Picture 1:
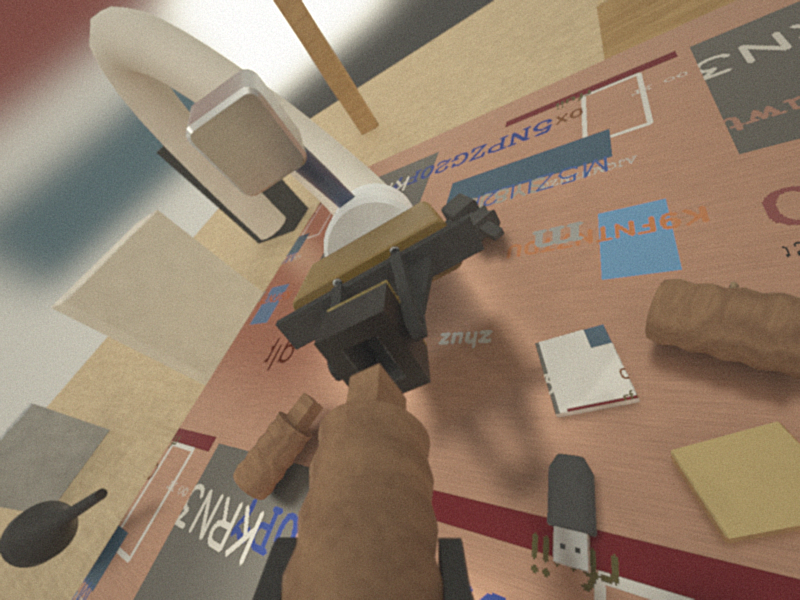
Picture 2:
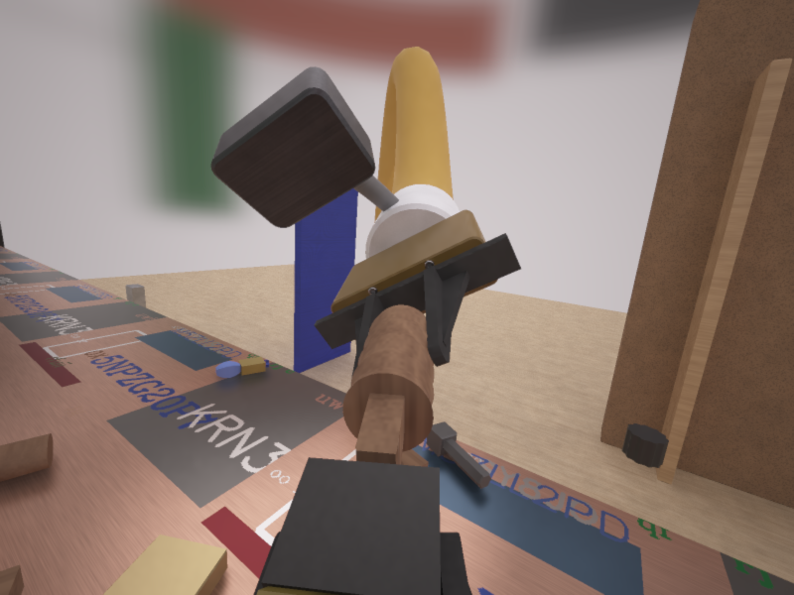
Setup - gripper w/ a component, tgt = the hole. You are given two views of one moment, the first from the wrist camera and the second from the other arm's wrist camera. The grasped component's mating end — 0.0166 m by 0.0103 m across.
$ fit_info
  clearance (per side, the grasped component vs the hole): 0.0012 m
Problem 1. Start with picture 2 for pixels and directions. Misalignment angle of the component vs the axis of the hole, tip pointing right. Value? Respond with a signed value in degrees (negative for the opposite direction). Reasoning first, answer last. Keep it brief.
Tip at [376, 474]
50 mm back along its center line: [398, 358]
If it were straight, that would be at [396, 353]
The difference has a component of 2.1 px right
At about 2.6 px/mm, that's 2.1 / 2.6 = 0.8 mm
Its rear end leans asin(0.8 / 50) = 1° that way, so its tip points left
=> -1
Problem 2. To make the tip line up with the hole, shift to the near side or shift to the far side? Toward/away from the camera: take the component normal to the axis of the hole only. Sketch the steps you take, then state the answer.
Picture 2: tip at [376, 474], hole at [376, 510]
Picture 1: tip at [379, 386], hole at [374, 364]
Let g be the gap along the axis, d the offset away from picture 2's camera, and s the offset to the right in picture 2
s ≈ -1.3 mm
In picture 2 it looks 7.7 mm out along the axis: 0.87 g - 0.49 d = 7.7
In picture 1 it looks 6.6 mm out along the axis: 0.62 g + 0.55 d + 0.55 s = 6.6
Solving: g = 10.0 mm, d = 2.0 mm
=> Near side
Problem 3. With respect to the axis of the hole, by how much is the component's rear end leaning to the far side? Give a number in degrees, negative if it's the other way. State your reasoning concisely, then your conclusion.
Tip at [376, 474]
50 mm back along its center line: [398, 358]
If it were straight, that would be at [396, 353]
The difference has a component of 4.9 px to the far side
At about 2.07 px/mm, that's 4.9 / 2.07 = 2.4 mm
Its rear end leans asin(2.4 / 50) = 3° that way, so its tip points to the near side
=> 3
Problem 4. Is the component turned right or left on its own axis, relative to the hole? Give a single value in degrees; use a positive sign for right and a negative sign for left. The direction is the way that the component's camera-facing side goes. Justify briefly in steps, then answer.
Across its tip, its midline runs from [357, 472] to [395, 476]
Matched to the hole, that would run from [357, 472] to [395, 476]
So it's rolled about 0°
=> 0
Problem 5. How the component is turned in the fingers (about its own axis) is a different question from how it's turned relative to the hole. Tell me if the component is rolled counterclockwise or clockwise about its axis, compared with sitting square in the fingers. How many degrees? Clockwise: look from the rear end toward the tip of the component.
Counterclockwise, 29°
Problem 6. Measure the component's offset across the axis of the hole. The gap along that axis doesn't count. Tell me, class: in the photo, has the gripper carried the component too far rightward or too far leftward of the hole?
It has carried it too far leftward.
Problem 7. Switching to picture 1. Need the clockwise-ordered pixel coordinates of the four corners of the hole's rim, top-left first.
[342, 351], [375, 336], [403, 376], [372, 389]
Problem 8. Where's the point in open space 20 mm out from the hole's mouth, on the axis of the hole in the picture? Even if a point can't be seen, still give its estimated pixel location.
[368, 408]
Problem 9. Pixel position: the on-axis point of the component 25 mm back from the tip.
[374, 458]
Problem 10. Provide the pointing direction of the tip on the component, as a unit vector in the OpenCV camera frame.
[-0.01, -0.50, 0.86]
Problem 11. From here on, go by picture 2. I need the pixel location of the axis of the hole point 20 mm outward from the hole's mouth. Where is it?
[387, 436]
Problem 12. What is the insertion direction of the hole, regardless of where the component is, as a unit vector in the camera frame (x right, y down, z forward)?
[-0.10, 0.46, -0.88]
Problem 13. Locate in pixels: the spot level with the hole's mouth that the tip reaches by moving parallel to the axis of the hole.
[369, 515]
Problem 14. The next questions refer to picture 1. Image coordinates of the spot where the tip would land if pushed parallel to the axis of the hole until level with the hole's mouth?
[381, 366]
